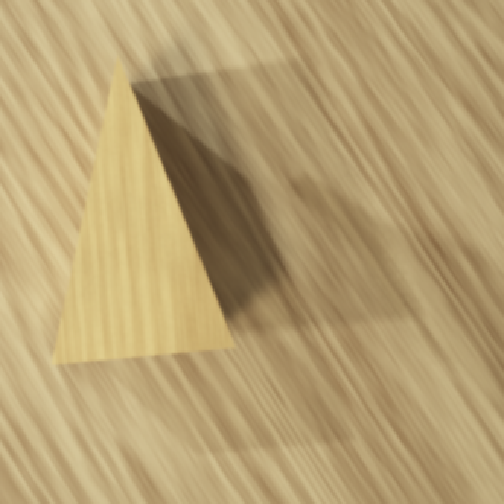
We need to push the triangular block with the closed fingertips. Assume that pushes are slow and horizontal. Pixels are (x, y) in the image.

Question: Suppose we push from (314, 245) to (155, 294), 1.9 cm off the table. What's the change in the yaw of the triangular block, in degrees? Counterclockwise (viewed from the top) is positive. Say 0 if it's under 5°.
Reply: -31
